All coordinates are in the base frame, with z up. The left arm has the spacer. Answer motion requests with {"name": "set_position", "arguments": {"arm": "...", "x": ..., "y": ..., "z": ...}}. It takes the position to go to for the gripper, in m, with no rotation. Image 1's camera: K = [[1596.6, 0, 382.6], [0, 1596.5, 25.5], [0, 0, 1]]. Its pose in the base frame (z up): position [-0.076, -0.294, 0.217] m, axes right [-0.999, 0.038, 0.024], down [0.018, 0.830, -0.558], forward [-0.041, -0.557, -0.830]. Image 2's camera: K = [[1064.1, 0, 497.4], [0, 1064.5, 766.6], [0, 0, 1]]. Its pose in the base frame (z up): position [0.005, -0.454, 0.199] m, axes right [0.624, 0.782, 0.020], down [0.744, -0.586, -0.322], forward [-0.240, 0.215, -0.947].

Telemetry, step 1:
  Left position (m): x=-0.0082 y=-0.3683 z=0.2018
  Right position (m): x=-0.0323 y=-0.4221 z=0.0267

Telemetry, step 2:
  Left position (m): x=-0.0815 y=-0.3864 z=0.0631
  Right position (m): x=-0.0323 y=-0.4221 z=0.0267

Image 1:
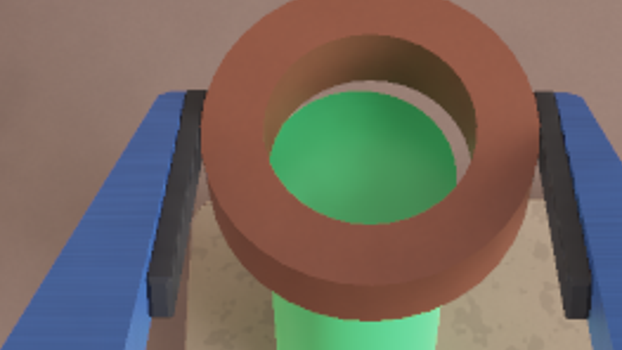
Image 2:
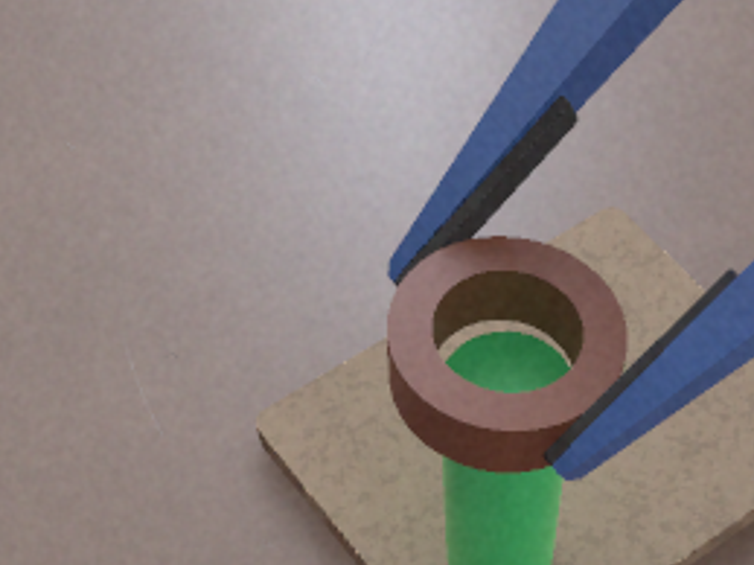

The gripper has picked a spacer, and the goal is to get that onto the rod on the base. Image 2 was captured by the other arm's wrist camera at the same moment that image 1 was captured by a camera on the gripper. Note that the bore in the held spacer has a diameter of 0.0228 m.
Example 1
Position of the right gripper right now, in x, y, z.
x=-0.0323 y=-0.4221 z=0.0267
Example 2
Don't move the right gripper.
{"name": "set_position", "arguments": {"arm": "right", "x": -0.0323, "y": -0.4221, "z": 0.0267}}
